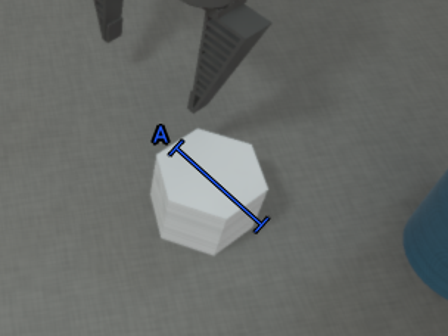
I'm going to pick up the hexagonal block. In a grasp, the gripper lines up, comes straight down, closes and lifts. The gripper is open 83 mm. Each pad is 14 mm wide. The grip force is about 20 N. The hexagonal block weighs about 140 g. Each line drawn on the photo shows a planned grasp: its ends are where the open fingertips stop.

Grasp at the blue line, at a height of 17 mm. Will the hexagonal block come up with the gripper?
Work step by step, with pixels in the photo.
Open fingertips: (176, 147) and (261, 224)
Way in: clear.
The fingers overlap it by 27 mm from their tips.
Width at the pads: 63 mm
Once gripped, the pads press on it head-on.
Weight: about 140 g
Center of mass: (205, 191), 14 mm horizontally from the middle of where it's gripped
The pads can hold that.
Answer: Yes.
